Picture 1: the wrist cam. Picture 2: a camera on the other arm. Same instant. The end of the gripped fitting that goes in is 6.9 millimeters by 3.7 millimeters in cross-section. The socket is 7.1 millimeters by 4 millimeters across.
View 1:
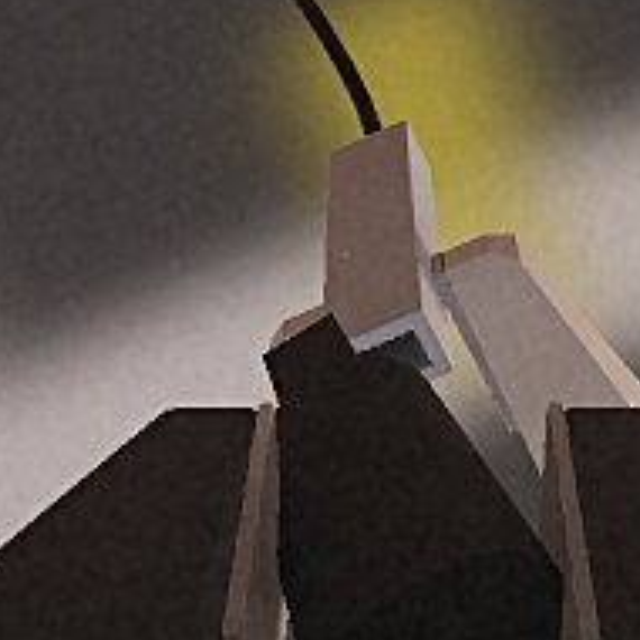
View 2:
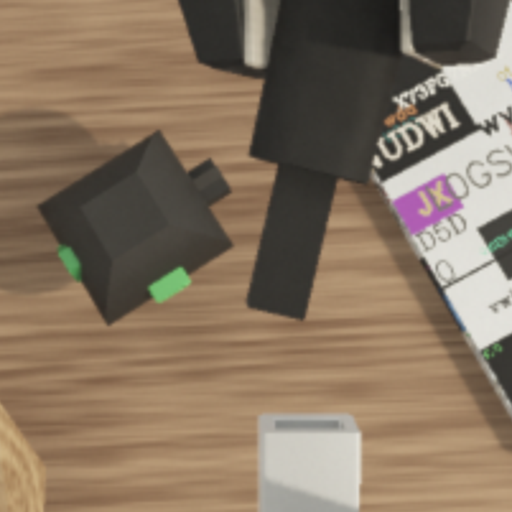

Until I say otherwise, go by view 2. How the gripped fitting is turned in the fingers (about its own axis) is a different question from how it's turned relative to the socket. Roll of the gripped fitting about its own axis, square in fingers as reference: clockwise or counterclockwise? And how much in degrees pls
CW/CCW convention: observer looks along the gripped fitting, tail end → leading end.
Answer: counterclockwise, 28°

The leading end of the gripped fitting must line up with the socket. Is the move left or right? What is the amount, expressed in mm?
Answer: right, 3.8 mm

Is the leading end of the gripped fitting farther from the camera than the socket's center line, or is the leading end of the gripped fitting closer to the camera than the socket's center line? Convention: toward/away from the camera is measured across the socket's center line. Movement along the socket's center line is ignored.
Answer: farther

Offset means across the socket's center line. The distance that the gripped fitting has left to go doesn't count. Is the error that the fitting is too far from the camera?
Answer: Yes

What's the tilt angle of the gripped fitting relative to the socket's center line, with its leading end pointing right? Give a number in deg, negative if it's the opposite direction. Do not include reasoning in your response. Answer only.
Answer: -13

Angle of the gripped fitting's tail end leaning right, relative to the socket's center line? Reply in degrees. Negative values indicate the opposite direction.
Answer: 13

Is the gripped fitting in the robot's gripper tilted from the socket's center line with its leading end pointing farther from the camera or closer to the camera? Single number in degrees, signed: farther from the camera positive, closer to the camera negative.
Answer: -3

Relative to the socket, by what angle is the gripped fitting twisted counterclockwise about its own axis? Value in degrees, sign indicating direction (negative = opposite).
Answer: 2
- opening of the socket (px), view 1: (387, 362)
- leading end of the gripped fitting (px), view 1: (307, 350)
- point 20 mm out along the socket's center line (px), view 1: (392, 485)
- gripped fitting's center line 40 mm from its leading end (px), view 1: (415, 589)
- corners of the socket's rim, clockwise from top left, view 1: (343, 360), (413, 330), (431, 364), (362, 392)
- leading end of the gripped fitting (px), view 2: (274, 312)
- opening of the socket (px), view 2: (307, 423)
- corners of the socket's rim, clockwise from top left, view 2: (274, 418), (338, 418), (342, 428), (276, 428)
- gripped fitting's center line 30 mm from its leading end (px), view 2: (332, 66)
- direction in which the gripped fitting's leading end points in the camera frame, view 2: [-0.23, 0.97, -0.02]
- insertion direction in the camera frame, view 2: [0.00, 1.00, 0.02]
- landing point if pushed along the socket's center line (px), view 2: (274, 400)
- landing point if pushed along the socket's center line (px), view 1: (309, 292)
